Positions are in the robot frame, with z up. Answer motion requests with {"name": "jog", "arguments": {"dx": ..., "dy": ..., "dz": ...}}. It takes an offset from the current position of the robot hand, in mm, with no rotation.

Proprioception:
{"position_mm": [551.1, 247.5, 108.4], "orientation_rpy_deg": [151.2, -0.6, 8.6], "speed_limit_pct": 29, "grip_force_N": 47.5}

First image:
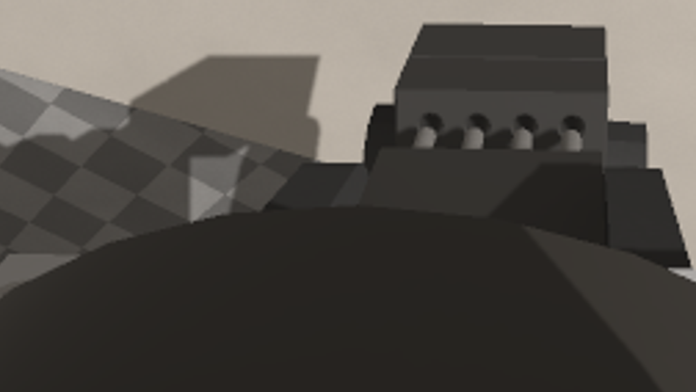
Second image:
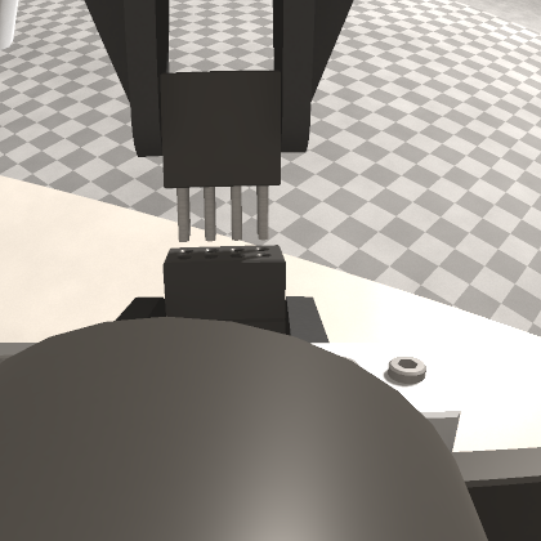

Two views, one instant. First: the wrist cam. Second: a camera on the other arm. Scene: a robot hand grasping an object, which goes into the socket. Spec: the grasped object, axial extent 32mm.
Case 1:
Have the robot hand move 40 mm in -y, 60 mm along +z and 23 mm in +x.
{"name": "jog", "arguments": {"dx": 23.0, "dy": -40.0, "dz": 60.0}}
